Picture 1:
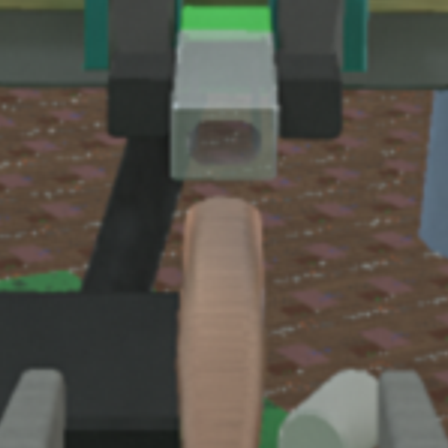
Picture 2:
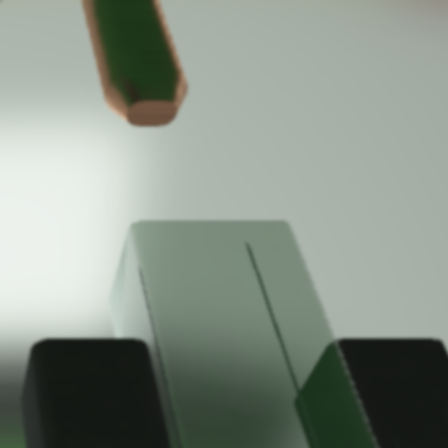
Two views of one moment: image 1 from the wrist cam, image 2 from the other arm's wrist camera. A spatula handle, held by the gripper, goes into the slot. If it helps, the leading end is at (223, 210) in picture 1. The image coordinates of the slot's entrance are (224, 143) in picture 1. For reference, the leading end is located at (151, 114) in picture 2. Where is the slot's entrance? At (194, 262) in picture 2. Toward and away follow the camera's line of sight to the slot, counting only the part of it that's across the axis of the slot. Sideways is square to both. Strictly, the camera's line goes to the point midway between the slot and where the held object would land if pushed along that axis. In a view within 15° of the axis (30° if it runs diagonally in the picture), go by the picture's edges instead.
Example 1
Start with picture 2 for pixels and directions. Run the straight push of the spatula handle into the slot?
Yes. It's lined up and straight, so slide it straight in.
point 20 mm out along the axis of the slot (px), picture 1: (223, 197)
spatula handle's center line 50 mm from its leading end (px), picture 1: (221, 403)
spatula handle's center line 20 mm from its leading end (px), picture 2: (124, 19)
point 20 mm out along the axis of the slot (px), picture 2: (158, 136)
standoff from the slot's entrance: 24.2 mm
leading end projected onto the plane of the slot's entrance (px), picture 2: (194, 262)
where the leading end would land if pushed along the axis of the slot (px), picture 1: (224, 143)
